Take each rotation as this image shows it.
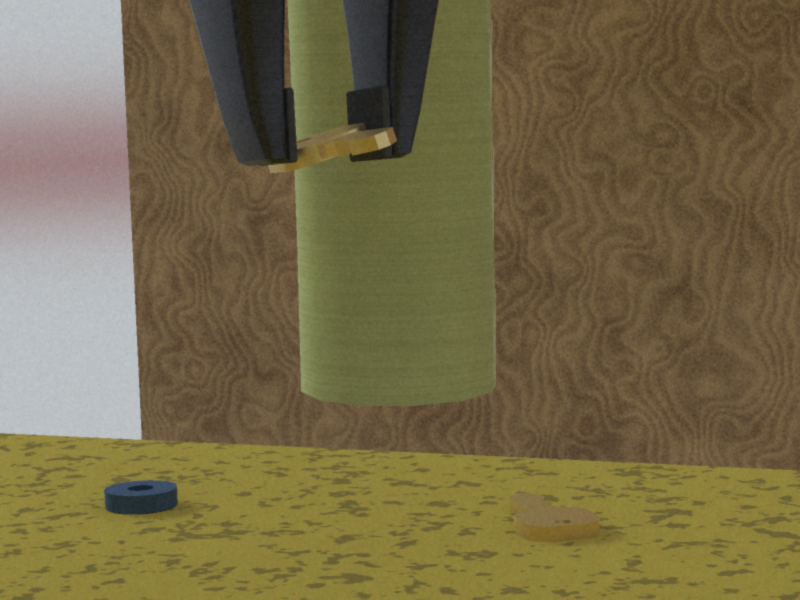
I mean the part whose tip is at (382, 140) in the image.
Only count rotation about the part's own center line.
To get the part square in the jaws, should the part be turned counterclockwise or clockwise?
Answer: Clockwise
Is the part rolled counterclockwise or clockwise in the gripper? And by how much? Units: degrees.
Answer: Counterclockwise, 16 degrees
